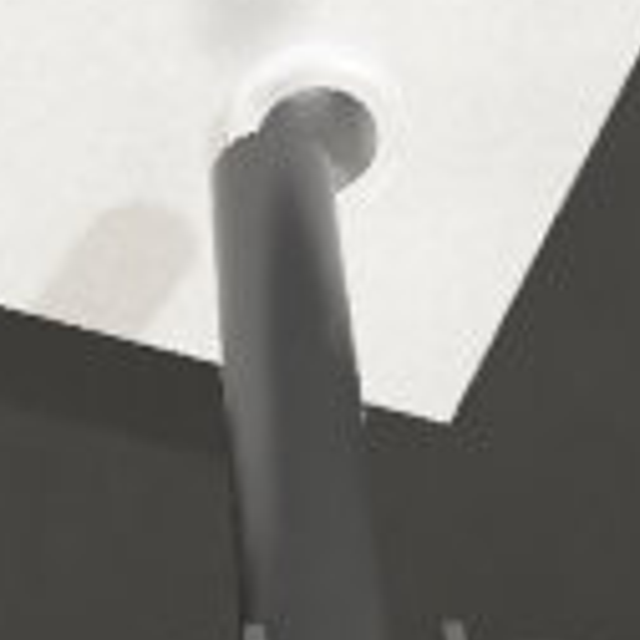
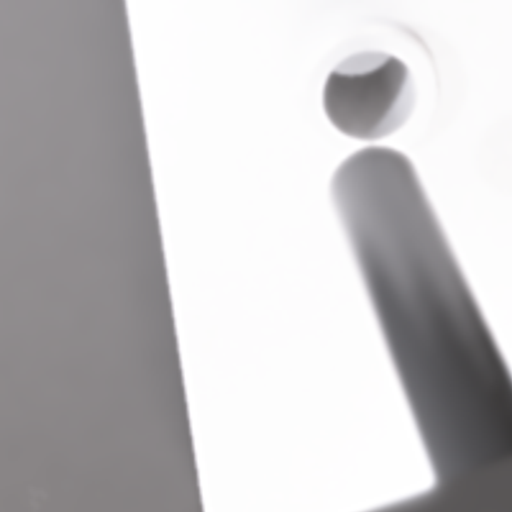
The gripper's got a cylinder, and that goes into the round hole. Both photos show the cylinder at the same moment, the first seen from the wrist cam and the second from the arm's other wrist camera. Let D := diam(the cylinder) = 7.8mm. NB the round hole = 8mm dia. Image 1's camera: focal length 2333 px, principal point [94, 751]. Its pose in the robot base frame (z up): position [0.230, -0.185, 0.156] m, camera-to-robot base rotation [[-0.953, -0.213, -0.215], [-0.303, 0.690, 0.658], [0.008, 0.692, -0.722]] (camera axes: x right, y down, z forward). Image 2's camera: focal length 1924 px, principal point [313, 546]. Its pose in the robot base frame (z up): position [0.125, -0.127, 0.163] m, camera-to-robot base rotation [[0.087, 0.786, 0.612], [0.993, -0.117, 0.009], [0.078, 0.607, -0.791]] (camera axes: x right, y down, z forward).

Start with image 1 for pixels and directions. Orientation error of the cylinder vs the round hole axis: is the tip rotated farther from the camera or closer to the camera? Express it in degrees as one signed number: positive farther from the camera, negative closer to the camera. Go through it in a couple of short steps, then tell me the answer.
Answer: If it were straight, the cylinder would be seen about 30° from end-on
It's seen about 35° from end-on
Its rear end leans 35 - 30 = 5° farther from the camera, so its tip points closer to the camera
Answer: -5
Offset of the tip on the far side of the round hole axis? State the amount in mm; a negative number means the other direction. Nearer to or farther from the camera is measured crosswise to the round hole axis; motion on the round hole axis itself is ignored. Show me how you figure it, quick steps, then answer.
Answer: Image 1: tip at [270, 181], round hole at [316, 143]
Image 2: tip at [374, 190], round hole at [370, 96]
Let g be the gap along the axis, d the offset away from image 1's camera, and s the offset to the right in image 1
s ≈ -3.2 mm
In image 1 it looks 1.8 mm out along the axis: 0.5 g + 0.87 d + 0.02 s = 1.8
In image 2 it looks 7.1 mm out along the axis: 0.42 g - 0.3 d - 0.85 s = 7.1
Solving: g = 8.5 mm, d = -2.7 mm
Answer: -2.7
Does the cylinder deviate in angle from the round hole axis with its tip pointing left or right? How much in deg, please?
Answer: Right, 1°
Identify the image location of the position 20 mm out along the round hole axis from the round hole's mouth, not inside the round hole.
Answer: [342, 312]
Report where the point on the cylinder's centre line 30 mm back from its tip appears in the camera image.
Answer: [303, 509]
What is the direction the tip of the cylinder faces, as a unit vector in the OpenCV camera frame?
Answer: [-0.01, -0.75, 0.66]
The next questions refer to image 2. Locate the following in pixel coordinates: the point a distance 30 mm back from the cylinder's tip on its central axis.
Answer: [455, 382]
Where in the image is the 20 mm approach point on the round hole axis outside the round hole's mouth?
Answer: [398, 212]
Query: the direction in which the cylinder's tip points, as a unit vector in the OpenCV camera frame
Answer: [-0.15, -0.57, 0.80]
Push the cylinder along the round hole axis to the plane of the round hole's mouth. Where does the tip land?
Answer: [363, 143]
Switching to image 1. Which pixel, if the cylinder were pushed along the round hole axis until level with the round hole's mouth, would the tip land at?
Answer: [262, 115]
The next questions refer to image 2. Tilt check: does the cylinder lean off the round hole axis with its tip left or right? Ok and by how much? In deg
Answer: Left, 5°
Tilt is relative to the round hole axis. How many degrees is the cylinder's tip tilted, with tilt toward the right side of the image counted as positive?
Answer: -5°
